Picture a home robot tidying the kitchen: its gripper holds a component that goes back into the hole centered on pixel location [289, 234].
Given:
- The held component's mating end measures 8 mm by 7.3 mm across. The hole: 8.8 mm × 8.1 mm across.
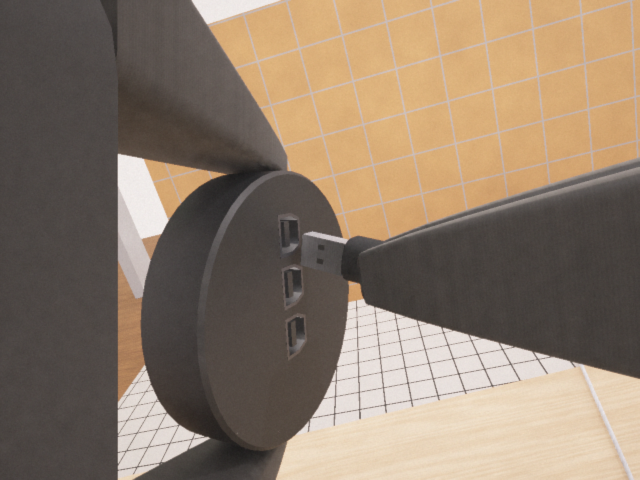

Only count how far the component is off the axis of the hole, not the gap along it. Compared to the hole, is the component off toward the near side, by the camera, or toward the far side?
Toward the far side, 5.4 mm.

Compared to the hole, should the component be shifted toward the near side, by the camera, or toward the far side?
Toward the near side, 5.4 mm.

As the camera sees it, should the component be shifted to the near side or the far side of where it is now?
the near side

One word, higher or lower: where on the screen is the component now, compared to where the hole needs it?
lower

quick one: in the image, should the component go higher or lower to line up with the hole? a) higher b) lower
a

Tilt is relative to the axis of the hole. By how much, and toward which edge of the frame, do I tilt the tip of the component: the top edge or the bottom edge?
10° toward the bottom edge

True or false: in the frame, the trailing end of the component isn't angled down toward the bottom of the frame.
False
